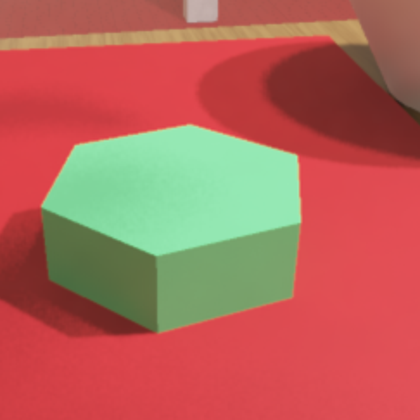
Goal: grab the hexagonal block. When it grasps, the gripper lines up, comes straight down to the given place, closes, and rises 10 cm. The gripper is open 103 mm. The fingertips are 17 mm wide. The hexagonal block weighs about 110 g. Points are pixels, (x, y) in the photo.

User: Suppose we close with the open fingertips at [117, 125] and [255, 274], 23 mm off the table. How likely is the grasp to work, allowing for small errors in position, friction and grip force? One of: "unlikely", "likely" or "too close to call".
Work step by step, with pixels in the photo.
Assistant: Way in: clear.
The fingers overlap it by 3 mm from their tips.
Width at the pads: 72 mm
Once gripped, the pads press on it head-on.
Weight: about 110 g
Center of mass: [176, 216], 1 mm horizontally from the middle of where it's gripped
The pads can hold that.
Answer: likely
